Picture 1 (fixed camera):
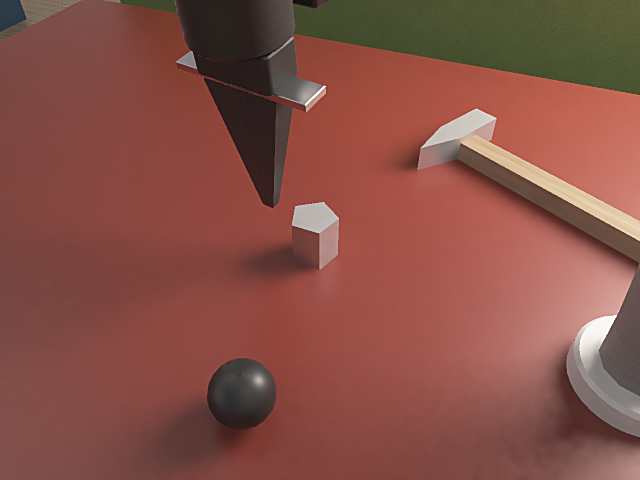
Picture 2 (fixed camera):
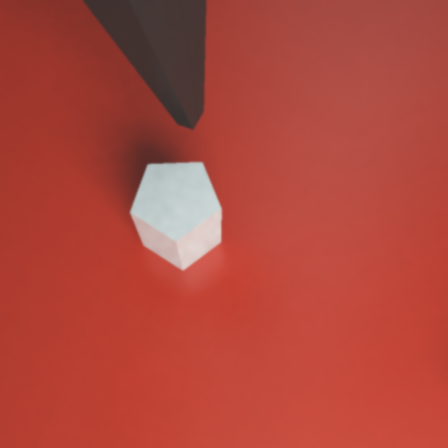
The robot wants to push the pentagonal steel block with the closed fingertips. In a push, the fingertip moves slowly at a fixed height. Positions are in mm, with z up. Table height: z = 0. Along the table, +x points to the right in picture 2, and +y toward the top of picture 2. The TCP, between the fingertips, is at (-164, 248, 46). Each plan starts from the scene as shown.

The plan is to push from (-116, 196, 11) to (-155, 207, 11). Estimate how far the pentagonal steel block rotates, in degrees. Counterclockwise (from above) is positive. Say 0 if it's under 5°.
0

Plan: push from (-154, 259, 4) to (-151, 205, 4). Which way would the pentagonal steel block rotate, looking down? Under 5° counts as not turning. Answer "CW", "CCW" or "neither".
CW

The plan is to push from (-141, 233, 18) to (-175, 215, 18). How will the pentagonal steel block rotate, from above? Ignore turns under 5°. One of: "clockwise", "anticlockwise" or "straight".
anticlockwise

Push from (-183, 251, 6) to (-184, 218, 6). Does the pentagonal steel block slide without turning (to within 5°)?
No.

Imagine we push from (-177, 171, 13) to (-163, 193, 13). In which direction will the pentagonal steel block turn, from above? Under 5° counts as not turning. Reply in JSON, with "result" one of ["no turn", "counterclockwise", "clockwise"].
{"result": "counterclockwise"}

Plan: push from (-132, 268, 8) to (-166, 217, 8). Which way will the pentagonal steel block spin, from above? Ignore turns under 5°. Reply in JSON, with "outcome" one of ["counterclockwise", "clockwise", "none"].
{"outcome": "none"}

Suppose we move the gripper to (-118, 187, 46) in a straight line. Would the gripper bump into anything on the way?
No.

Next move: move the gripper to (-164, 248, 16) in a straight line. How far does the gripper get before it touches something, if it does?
All the way

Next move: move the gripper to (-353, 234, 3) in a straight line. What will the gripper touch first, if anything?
The ball
